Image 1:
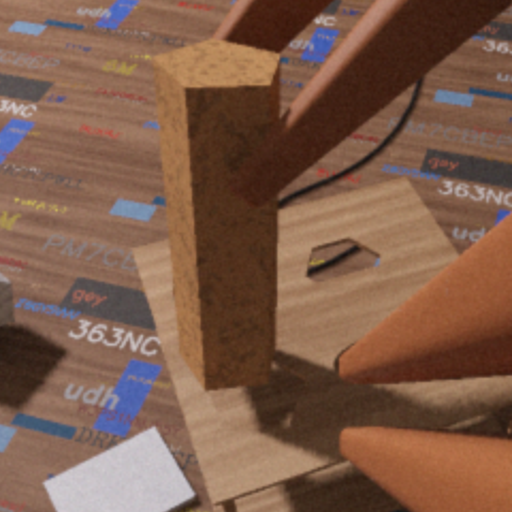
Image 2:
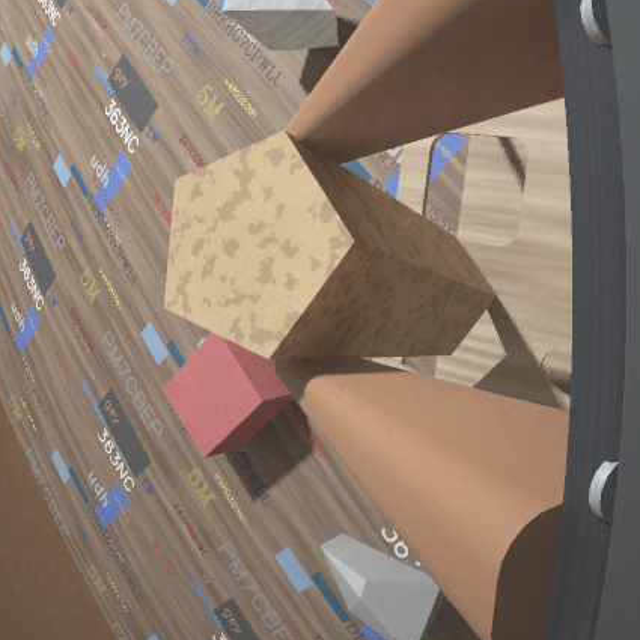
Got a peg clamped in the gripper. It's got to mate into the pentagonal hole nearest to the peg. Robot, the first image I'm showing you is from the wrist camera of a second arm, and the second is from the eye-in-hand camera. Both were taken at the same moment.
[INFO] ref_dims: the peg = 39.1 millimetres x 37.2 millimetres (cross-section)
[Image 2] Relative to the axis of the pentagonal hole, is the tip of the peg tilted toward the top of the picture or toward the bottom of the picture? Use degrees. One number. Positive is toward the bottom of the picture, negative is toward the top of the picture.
5
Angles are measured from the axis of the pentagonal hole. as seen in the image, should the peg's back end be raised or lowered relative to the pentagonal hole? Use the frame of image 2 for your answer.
it should be lowered.
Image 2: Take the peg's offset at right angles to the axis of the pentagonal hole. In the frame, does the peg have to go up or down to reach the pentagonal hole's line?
It has to go down in the frame.
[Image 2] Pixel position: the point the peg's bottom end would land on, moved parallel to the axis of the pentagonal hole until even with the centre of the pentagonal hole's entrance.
(443, 294)
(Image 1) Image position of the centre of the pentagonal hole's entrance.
(256, 392)
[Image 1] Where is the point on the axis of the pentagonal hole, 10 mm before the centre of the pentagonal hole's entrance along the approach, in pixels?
(253, 378)
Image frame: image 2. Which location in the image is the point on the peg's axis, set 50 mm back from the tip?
(384, 281)
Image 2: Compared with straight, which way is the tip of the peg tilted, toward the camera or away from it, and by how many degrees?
Away from the camera, 11°
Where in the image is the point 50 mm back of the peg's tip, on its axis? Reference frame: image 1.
(227, 255)
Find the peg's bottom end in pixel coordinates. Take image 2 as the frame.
(436, 295)
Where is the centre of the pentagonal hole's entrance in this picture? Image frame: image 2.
(449, 341)
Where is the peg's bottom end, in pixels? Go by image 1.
(230, 359)
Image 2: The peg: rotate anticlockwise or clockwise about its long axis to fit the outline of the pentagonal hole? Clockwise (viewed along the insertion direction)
Clockwise
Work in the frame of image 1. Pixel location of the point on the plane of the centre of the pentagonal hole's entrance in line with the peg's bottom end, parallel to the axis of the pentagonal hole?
(232, 368)
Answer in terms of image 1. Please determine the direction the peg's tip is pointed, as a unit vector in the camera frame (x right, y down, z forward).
[-0.07, 0.74, 0.67]
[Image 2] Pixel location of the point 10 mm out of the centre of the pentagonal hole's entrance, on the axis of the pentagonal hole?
(437, 344)
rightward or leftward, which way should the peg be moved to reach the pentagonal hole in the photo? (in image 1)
rightward
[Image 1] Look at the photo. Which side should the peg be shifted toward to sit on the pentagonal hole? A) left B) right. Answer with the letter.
B
